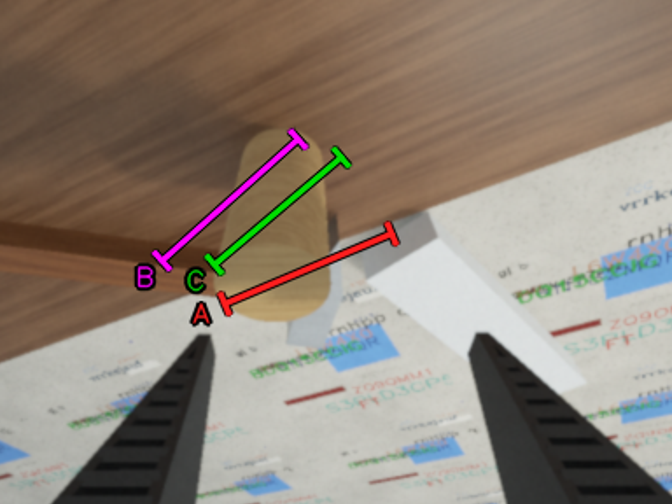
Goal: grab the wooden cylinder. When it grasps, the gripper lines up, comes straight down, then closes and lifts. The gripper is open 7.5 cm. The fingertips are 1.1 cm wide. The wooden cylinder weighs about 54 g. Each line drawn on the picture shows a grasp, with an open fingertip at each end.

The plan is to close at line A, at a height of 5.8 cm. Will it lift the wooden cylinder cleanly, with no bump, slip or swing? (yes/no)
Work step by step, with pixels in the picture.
Open fingertips: (224, 303) and (391, 233)
Way in: clear.
The fingers overlap it by 1.7 cm from their tips.
Width at the pads: 3.6 cm
Once gripped, the pads press on it about 20° from head-on.
Weight: about 54 g
Center of mass: (278, 213), 1.5 cm horizontally from the middle of where it's gripped
The pads can hold that.
Answer: yes
